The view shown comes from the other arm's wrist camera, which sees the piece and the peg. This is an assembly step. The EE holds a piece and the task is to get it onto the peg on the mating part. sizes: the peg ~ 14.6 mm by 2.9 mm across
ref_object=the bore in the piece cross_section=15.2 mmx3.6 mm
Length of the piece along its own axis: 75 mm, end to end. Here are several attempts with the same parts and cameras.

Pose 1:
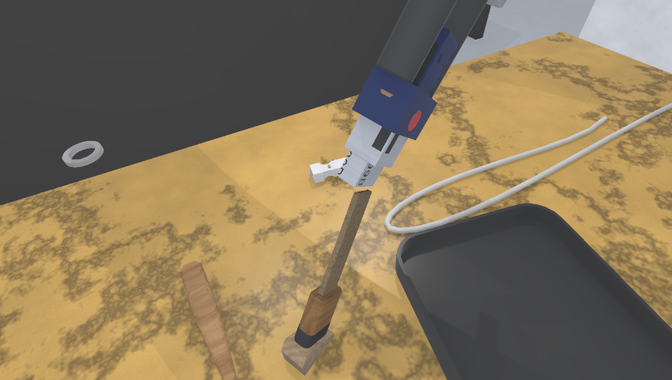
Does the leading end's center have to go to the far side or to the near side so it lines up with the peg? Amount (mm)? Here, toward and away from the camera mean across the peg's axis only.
1 mm to the near side

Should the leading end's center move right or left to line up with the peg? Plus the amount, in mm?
5 mm right

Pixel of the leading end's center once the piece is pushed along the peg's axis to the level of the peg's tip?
(353, 187)

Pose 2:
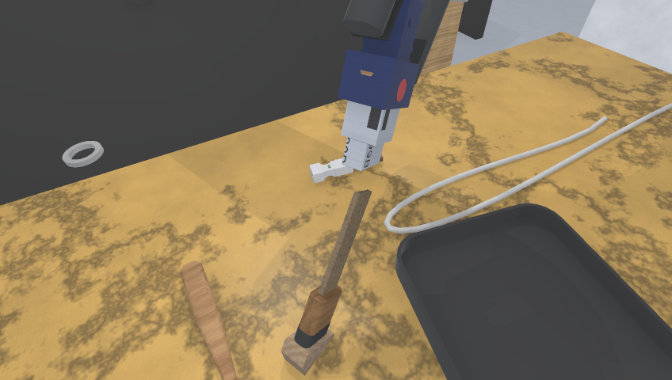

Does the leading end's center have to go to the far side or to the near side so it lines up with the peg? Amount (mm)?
6 mm to the near side

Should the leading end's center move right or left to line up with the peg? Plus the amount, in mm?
6 mm right

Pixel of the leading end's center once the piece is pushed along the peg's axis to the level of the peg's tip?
(353, 184)

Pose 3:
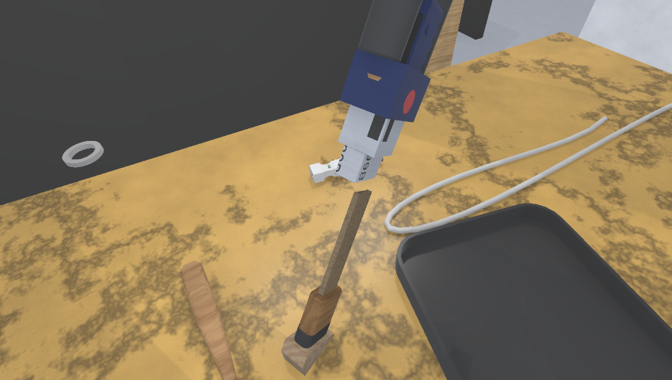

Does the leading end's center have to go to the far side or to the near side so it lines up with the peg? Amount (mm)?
9 mm to the far side

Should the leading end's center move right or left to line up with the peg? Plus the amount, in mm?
6 mm right

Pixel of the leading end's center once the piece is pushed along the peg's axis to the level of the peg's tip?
(350, 191)

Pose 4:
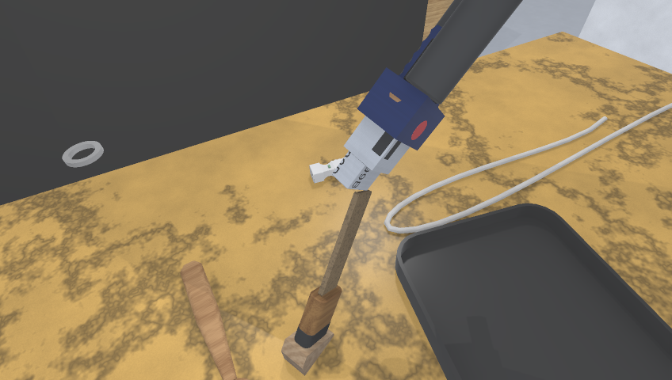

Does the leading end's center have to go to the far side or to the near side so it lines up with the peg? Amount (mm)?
4 mm to the far side

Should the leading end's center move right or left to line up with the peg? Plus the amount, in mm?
8 mm right

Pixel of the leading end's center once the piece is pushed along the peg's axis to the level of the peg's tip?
(348, 188)

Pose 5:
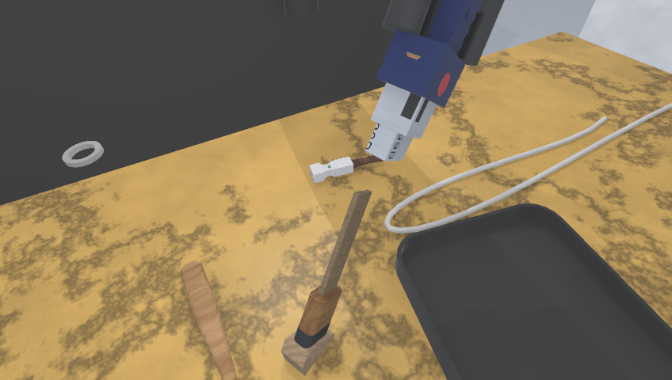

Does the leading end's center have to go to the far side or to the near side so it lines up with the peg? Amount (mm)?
2 mm to the far side

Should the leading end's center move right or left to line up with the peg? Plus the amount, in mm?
3 mm left

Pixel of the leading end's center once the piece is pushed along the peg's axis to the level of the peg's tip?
(369, 194)

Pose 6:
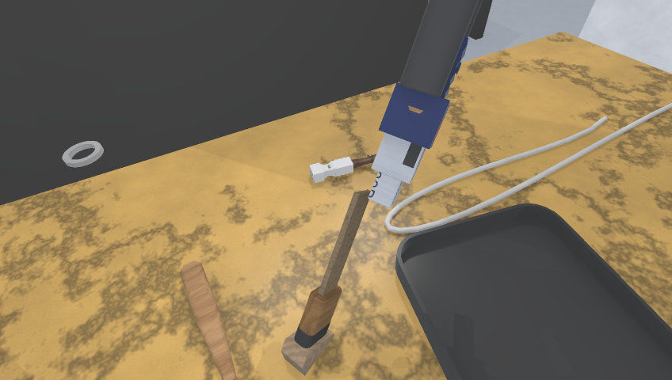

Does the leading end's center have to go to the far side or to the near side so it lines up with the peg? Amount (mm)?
4 mm to the far side

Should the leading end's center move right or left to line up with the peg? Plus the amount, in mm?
10 mm left

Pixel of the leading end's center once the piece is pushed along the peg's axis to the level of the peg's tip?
(382, 200)

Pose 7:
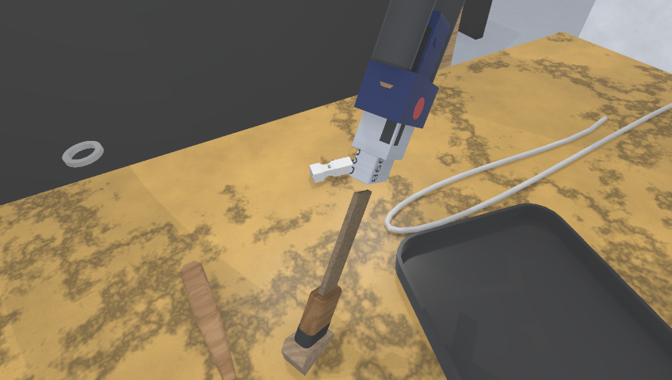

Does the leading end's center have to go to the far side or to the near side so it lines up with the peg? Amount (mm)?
0 mm

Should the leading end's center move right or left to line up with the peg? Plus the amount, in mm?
0 mm

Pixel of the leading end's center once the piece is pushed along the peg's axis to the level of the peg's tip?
(363, 191)

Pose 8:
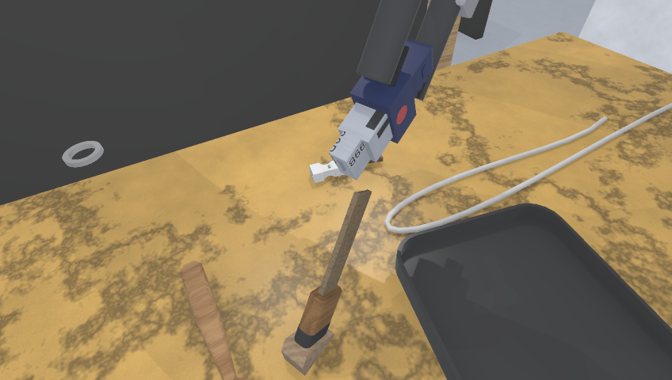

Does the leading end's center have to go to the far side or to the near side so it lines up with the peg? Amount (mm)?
5 mm to the near side

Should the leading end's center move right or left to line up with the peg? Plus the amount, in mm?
13 mm right

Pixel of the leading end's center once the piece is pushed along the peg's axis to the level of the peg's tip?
(338, 180)
